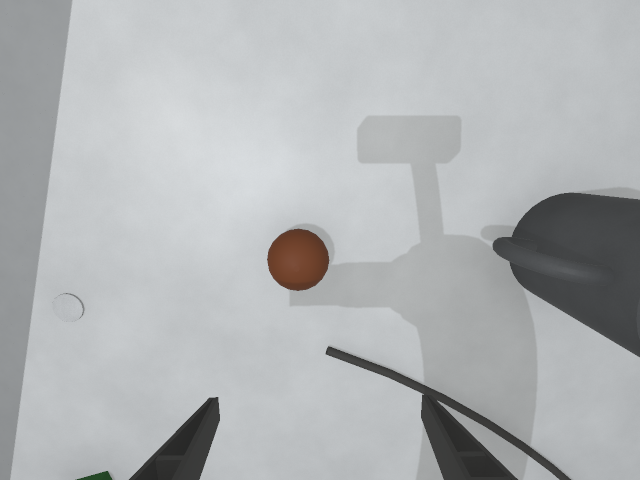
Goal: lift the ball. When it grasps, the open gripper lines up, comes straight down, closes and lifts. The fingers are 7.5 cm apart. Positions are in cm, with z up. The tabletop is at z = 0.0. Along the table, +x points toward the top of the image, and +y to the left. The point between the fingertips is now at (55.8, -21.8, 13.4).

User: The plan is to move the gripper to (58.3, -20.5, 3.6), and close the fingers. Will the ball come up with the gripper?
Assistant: No.
